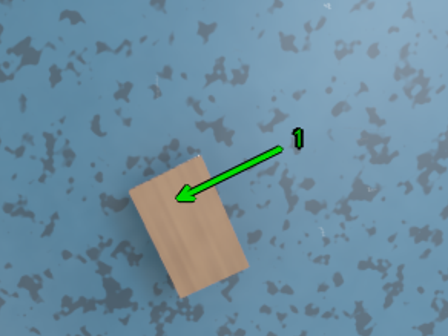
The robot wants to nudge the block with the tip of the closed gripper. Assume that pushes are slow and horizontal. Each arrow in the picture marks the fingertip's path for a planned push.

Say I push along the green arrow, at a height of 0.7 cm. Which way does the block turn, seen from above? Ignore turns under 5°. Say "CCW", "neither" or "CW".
CCW

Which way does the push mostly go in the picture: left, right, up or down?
left

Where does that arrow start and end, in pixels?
From (279, 149) to (179, 198)
